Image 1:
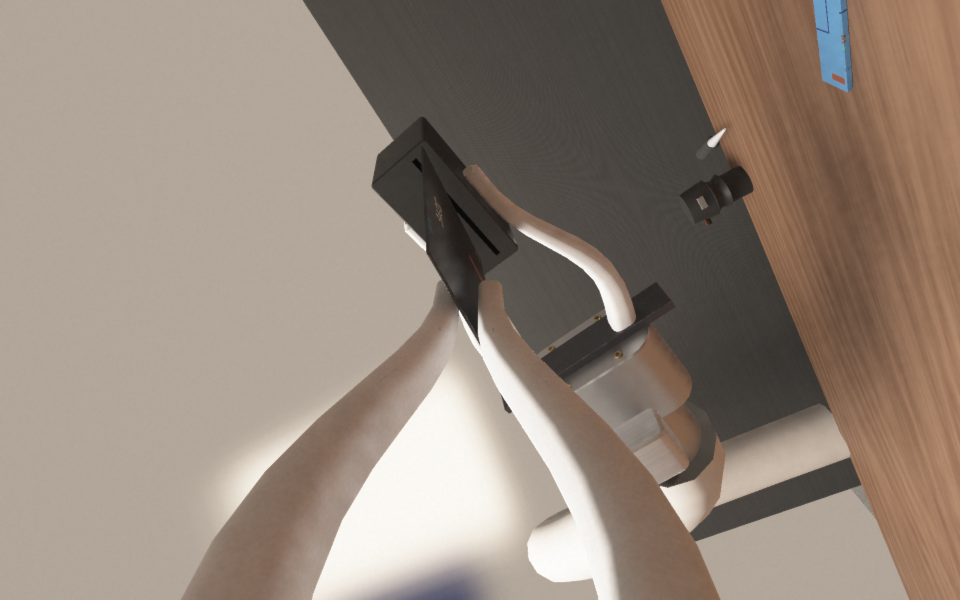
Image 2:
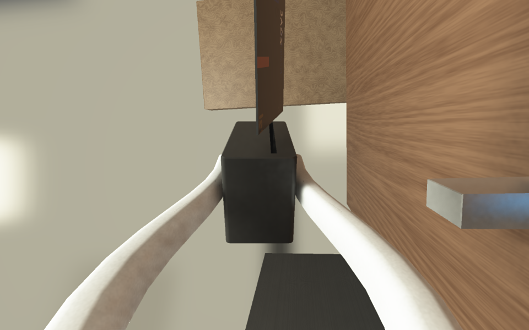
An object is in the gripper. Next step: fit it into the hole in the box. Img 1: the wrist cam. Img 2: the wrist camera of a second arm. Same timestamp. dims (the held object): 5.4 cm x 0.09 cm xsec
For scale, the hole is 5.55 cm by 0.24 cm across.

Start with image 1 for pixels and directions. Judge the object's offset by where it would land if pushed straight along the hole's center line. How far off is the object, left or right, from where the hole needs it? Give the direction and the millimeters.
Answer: 2.2 mm left
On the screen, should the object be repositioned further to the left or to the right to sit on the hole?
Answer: It should be repositioned further to the right.
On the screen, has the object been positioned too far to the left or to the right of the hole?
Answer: It has been positioned too far to the left.
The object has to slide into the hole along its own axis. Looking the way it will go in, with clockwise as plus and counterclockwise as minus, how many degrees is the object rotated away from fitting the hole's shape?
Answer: +14°
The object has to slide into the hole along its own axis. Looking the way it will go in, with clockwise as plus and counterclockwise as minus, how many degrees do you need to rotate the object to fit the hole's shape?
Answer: -14°
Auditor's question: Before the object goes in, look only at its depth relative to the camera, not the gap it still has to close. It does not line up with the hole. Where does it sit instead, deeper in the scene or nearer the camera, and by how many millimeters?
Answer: Nearer the camera, 4.2 mm
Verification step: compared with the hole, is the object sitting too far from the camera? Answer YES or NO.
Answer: NO
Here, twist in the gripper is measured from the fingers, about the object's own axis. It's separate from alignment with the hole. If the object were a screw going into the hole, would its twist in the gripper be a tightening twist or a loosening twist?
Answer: It would be a loosening twist of 25 degrees.
